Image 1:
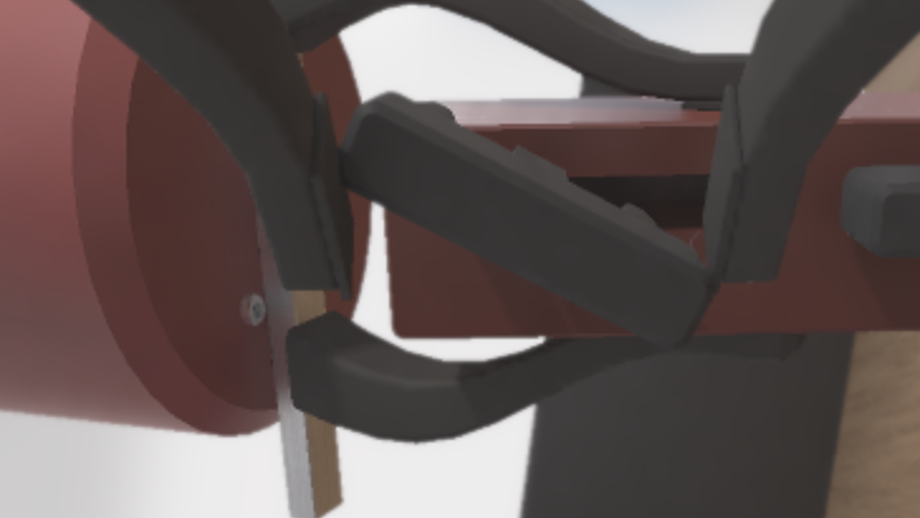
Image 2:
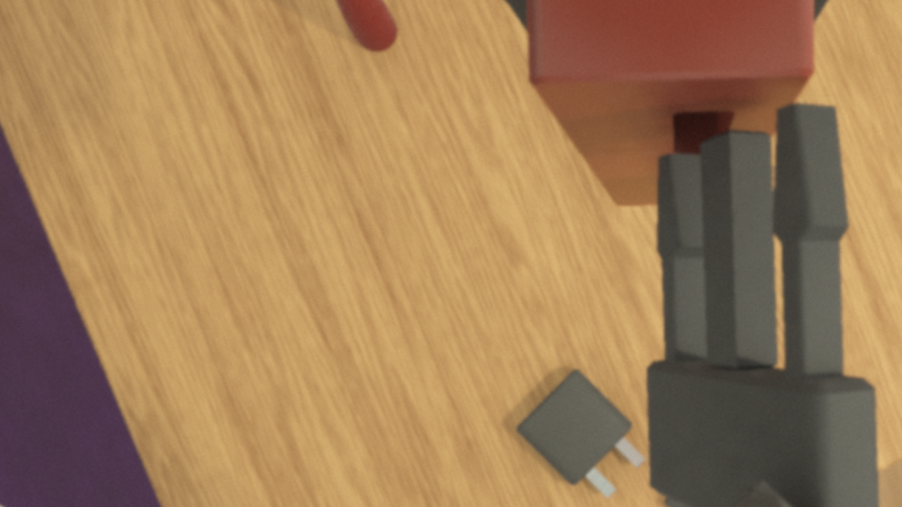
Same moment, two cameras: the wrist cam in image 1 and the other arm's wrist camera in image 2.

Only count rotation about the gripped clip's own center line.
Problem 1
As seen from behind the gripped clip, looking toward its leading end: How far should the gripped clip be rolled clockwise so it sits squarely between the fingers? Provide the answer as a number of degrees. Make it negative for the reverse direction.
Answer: -27.1
